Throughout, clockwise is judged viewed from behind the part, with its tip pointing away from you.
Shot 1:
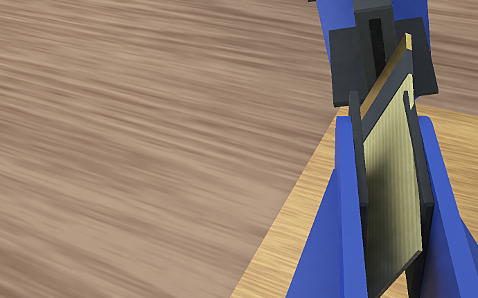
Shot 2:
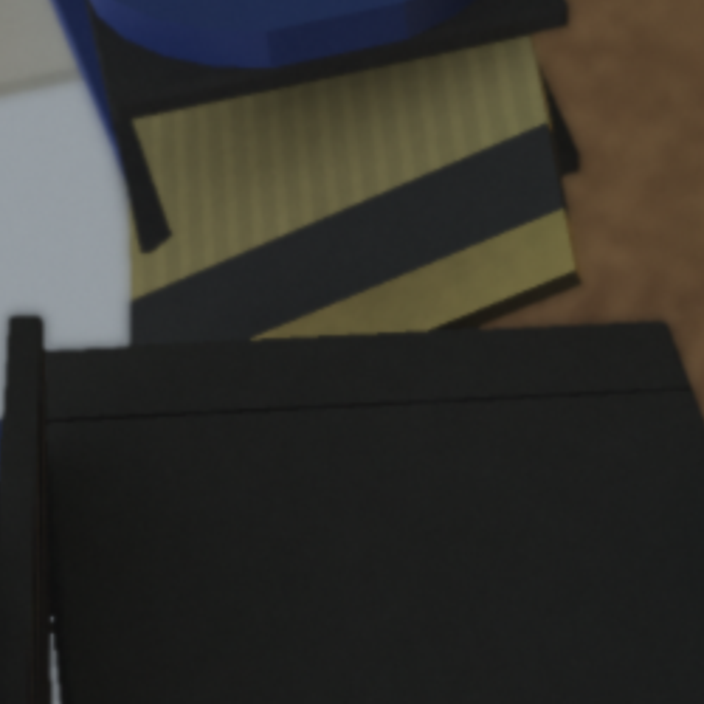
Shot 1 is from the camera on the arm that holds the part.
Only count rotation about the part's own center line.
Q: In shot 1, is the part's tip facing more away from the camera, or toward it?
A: away

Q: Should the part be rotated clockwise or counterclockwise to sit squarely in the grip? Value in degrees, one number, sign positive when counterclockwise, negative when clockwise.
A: 20.0
